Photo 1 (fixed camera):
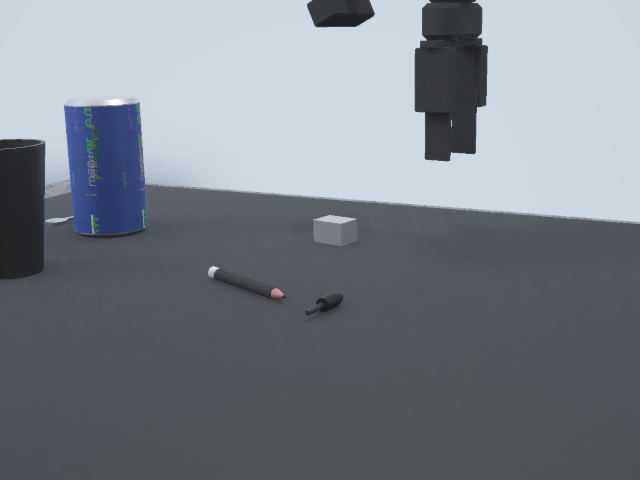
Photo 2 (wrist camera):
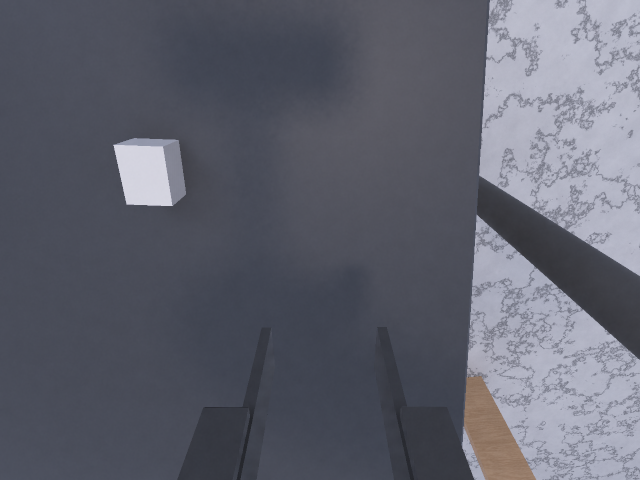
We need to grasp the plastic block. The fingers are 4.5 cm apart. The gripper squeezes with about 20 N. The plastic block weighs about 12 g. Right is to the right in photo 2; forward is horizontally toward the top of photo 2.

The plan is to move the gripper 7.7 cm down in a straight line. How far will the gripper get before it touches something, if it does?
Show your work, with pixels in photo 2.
Path of the gripper's tip: [324, 346] to [323, 261]
Height above the table: 6.6 cm to -1.1 cm
After 6.7 cm, a finger hits the table at [360, 284].
Answer: About 6.7 cm
